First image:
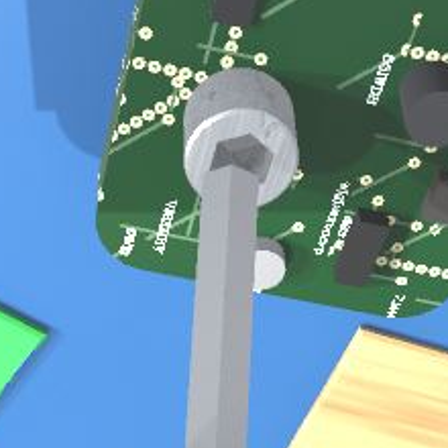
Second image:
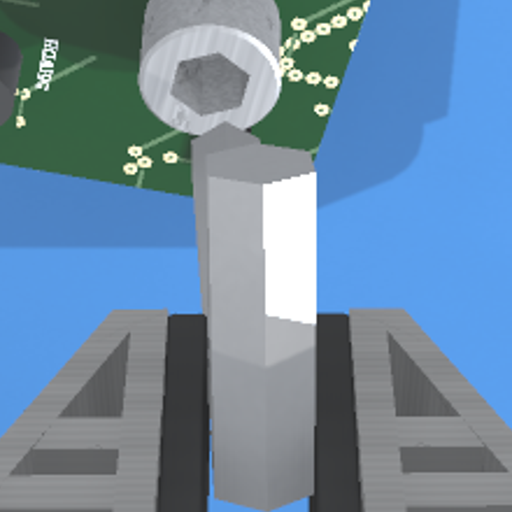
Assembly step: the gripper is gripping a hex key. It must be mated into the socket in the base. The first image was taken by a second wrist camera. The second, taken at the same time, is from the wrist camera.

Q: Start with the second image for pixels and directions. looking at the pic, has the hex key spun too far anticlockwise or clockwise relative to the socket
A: anticlockwise
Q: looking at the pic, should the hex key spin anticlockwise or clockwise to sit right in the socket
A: clockwise
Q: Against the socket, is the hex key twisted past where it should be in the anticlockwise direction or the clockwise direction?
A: anticlockwise
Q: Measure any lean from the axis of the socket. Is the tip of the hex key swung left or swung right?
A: It's swung left.
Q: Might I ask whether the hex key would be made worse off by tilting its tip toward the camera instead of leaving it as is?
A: No
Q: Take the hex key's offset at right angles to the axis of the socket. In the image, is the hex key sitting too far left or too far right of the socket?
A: Right
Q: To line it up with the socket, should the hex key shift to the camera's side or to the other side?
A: the camera's side
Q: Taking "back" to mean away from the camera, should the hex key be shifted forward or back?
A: forward
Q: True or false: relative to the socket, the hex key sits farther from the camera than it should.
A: True
